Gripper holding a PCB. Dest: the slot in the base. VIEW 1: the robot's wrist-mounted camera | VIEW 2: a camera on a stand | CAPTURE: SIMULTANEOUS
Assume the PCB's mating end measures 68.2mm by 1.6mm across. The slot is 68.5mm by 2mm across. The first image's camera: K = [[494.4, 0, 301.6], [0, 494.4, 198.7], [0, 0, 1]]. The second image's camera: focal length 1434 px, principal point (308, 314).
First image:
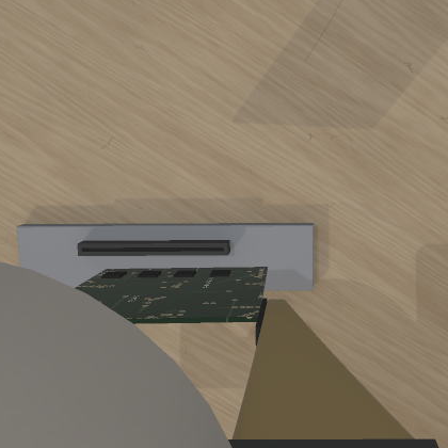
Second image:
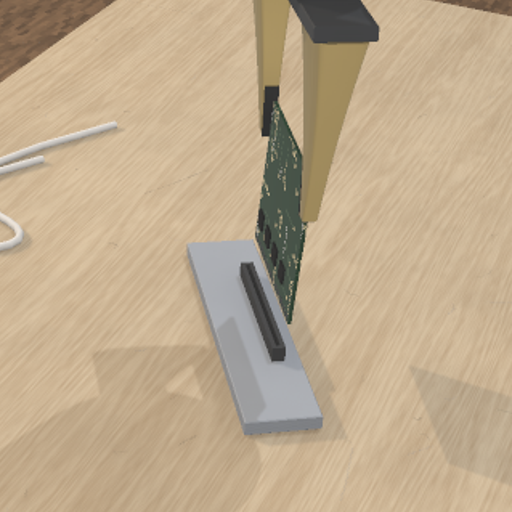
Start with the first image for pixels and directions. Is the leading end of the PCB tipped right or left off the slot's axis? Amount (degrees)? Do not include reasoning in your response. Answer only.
2° left

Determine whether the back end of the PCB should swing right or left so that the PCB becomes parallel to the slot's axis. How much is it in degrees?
2° left

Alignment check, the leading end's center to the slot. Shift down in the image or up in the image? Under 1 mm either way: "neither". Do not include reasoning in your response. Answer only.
Up

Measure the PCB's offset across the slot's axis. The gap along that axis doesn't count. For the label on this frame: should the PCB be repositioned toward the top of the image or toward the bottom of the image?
Top

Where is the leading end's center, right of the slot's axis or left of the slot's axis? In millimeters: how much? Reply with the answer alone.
23.2 mm right

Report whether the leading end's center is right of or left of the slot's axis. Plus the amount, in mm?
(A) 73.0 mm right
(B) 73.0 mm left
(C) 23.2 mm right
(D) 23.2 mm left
C

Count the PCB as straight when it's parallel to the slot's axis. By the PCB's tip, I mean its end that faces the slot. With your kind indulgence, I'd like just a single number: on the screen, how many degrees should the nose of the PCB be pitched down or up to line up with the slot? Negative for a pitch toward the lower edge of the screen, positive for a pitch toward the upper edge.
+3°

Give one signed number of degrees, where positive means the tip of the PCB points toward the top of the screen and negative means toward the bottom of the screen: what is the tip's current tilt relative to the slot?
-3
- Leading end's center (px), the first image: (187, 269)
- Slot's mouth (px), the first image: (152, 249)
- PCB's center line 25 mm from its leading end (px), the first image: (174, 284)
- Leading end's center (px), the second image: (272, 278)
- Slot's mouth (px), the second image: (262, 303)
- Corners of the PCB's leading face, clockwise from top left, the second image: (255, 238), (258, 238), (290, 322), (286, 322)
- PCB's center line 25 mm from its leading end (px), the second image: (279, 230)
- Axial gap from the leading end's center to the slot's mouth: 27.8 mm
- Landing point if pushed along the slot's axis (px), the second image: (268, 331)
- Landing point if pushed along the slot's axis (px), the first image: (201, 253)
